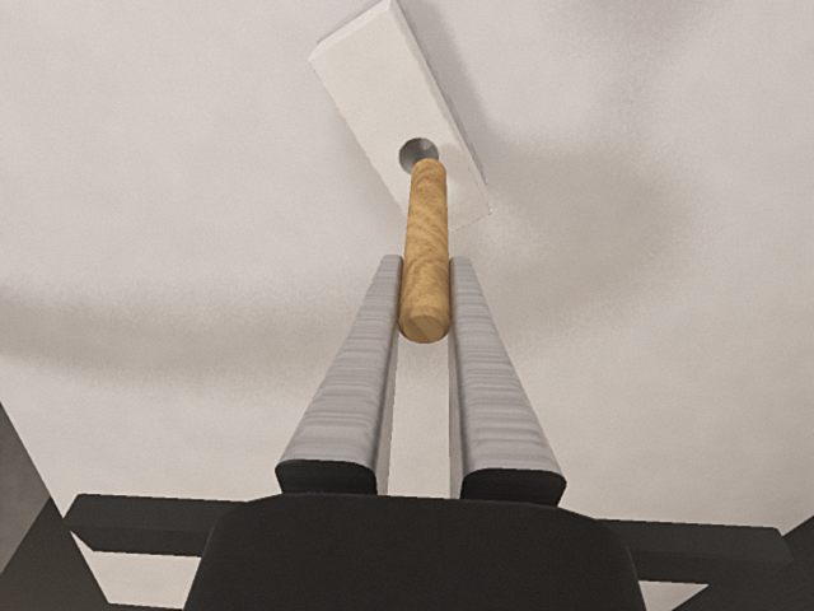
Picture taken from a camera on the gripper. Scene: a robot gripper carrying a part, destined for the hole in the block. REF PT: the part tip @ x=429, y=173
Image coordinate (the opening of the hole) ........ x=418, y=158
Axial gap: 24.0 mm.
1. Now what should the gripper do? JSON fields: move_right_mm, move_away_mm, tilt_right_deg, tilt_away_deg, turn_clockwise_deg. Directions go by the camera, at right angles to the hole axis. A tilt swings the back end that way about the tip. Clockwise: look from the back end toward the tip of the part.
{"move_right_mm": -4.2, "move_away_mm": 2.8, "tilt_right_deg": 2, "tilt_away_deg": -2, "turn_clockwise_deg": 0}

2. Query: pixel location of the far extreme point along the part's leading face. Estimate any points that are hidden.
x=429, y=185

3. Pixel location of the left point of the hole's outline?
x=399, y=159

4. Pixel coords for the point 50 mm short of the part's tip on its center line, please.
x=426, y=238

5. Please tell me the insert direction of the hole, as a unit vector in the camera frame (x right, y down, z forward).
[0.01, -0.63, 0.78]

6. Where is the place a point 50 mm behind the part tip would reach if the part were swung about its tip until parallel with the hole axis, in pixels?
x=432, y=233

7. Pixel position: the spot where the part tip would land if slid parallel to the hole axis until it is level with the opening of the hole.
x=427, y=151
